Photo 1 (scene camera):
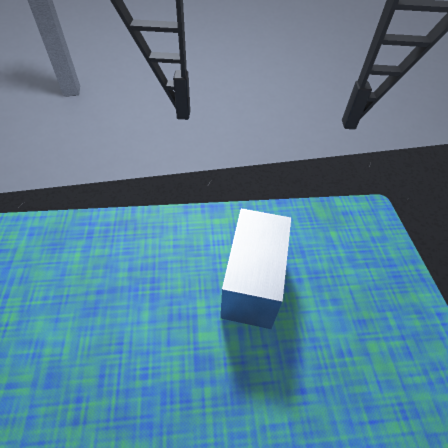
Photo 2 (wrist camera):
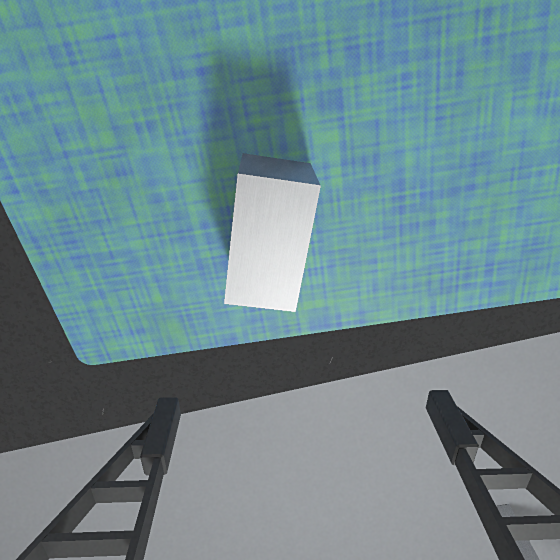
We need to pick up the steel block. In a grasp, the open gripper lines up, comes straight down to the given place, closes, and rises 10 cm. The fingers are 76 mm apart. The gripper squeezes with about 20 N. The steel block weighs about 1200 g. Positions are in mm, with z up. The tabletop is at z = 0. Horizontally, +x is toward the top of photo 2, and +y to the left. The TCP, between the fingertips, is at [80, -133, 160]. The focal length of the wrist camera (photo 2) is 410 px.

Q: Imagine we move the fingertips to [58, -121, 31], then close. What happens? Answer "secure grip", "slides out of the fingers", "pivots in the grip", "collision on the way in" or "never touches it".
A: pivots in the grip

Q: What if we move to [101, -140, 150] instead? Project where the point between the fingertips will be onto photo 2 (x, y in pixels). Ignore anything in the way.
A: [328, 326]

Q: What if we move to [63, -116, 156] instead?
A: [252, 433]

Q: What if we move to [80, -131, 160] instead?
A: [297, 402]

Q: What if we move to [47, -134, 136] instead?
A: [299, 419]
